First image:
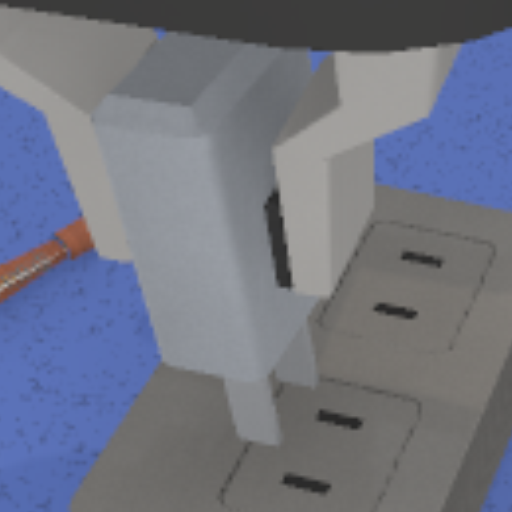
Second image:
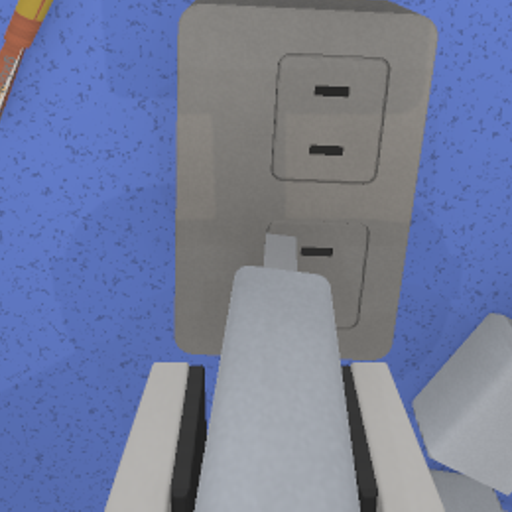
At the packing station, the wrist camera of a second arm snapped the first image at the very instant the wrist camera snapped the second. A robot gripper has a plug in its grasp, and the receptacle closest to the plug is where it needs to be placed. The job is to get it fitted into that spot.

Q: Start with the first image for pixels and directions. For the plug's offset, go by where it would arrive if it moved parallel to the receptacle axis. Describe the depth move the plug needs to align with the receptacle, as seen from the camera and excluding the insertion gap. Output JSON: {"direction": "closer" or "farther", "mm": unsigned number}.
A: {"direction": "closer", "mm": 7.7}

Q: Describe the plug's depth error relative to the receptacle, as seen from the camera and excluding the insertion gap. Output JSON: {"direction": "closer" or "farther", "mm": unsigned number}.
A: {"direction": "farther", "mm": 7.7}

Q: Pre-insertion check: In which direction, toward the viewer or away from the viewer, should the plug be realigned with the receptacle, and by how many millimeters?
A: Toward the viewer, 7.7 mm

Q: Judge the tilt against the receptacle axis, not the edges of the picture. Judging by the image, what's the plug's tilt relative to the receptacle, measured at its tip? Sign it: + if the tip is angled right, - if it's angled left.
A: 3°

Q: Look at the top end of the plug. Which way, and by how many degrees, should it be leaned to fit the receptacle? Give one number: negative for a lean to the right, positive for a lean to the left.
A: -3°

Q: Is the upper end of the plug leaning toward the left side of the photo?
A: Yes

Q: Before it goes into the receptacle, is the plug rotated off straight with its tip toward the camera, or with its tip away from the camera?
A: It's rotated with its tip toward the camera.

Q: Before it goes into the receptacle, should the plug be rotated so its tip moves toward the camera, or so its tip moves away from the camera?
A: It should be rotated so its tip moves away from the camera.

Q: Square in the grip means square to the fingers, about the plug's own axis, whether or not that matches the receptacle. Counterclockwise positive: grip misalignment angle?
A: -5°

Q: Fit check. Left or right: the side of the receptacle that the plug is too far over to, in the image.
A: Left

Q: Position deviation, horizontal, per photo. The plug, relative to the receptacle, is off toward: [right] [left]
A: Left

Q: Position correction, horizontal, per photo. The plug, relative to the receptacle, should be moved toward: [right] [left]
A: Right
